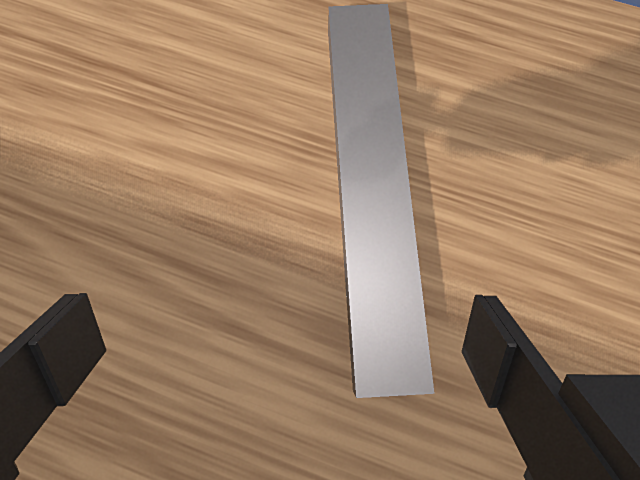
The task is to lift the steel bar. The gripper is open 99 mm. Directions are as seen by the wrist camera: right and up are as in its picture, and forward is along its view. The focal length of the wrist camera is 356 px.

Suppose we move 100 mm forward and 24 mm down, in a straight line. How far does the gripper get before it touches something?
About 79 mm
